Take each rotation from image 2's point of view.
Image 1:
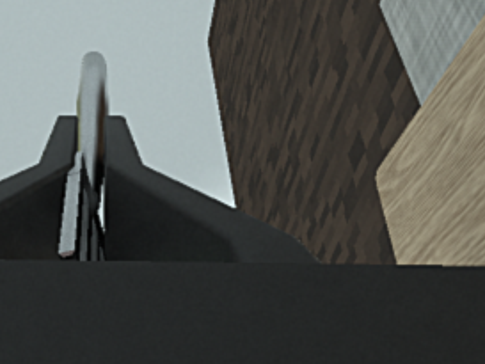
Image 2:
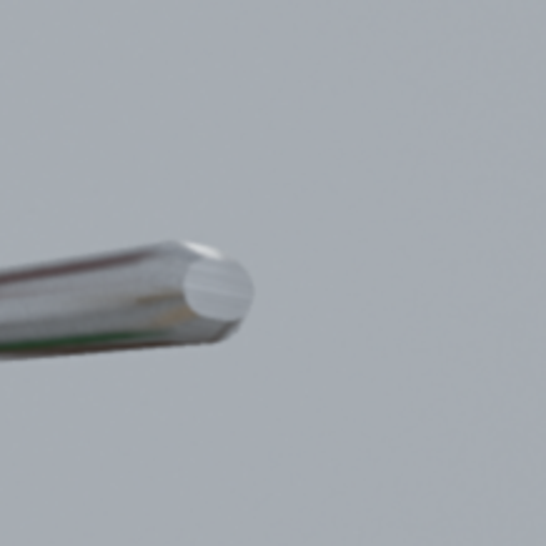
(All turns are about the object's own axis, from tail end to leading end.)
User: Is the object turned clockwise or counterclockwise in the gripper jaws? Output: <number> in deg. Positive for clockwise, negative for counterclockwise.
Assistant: 15
